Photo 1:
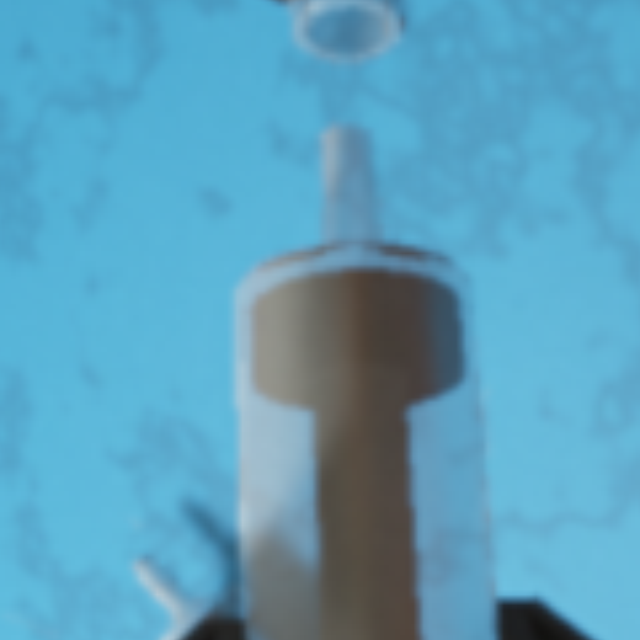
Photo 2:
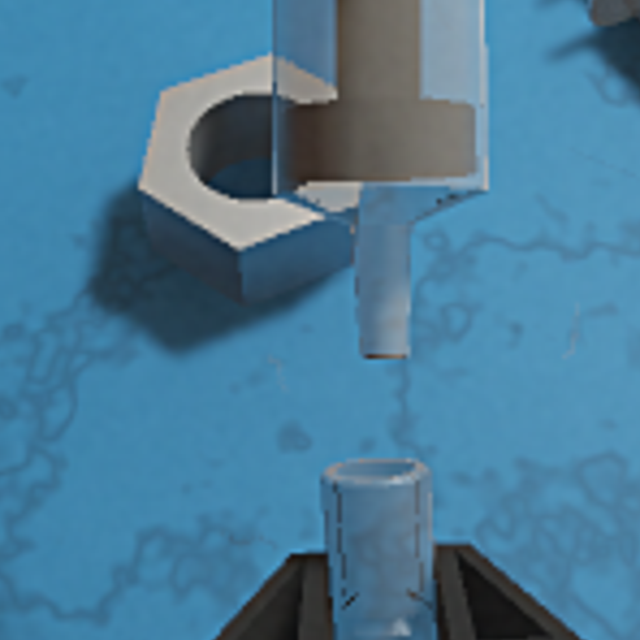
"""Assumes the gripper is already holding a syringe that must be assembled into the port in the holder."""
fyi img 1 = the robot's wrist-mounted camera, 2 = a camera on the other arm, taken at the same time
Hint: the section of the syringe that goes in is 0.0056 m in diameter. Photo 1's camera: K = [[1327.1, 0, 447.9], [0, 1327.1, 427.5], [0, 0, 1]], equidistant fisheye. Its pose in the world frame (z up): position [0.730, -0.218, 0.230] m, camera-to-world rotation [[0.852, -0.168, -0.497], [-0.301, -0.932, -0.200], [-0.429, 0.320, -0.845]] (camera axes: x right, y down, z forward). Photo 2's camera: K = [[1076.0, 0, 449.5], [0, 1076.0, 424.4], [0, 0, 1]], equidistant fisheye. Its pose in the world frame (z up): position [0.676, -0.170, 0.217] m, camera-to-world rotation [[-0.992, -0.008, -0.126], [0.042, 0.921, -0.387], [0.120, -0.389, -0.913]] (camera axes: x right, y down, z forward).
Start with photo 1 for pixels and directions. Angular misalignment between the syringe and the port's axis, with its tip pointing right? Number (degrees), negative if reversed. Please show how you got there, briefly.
Tip at [348, 136]
30 mm back along its center line: [362, 463]
If it were straight, that would be at [366, 459]
The difference has a component of 4.4 px left
At about 12.54 px/mm, that's 4.4 / 12.54 = 0.4 mm
Its tail end leans asin(0.4 / 30) = 1° that way, so its tip points right
So: 1
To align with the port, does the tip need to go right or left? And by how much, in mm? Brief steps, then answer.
Tip at [348, 136], port at [348, 31]
Gap along the axis ≈ 10.2 mm
Pushed straight in, it lands at [343, 44]
Its miss has a component of 5.7 px left
Scale that way ≈ 10.92 px/mm
Offset = 5.7 / 10.92 = 0.5 mm
So: 0.5 mm right
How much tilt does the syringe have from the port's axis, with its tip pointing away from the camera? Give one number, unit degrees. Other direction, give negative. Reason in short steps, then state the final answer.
If it were straight, the syringe would be seen about 58° from end-on
It's seen about 60° from end-on
Its tail end leans 60 - 58 = 2° away from the camera, so its tip points towards the camera
So: -2
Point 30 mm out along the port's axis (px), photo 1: [365, 330]
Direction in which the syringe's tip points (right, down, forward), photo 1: [-0.07, -0.95, 0.30]
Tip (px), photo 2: [384, 356]
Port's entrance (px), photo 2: [375, 468]
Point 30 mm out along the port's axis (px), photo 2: [357, 143]
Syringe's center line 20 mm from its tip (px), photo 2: [379, 141]
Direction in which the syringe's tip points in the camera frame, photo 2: [0.02, 0.99, 0.16]
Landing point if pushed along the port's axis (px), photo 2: [390, 464]
